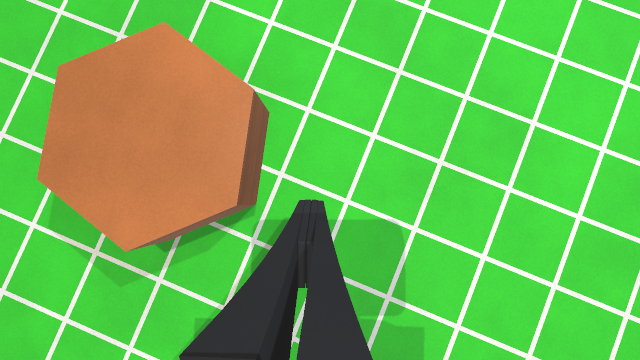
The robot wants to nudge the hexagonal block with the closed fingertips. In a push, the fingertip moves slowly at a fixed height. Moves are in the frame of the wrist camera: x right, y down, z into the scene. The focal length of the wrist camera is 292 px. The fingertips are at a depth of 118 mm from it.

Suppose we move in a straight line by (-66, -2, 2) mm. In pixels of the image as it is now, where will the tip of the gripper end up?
(150, 214)

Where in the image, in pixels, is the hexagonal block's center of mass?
(167, 141)

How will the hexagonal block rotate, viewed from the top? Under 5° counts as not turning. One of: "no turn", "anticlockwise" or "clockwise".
clockwise

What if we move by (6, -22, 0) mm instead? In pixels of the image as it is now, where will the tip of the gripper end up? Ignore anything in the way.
(325, 164)

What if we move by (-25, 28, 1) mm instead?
(250, 286)
